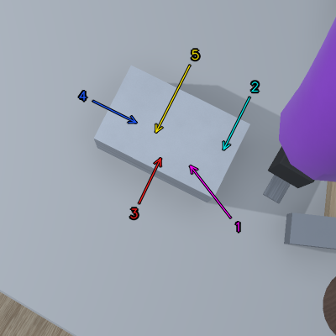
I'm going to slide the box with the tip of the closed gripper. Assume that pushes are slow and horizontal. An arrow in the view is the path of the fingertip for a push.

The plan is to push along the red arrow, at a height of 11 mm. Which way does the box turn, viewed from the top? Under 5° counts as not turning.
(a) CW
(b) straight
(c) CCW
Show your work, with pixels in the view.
The push goes from [139, 203] to [160, 158].
In the view, it goes mostly up.
The center of mass is at [170, 136].
The push's line passes through the center of mass.
Pushing up, through the center of mass, slides it with almost no turn.
Answer: b
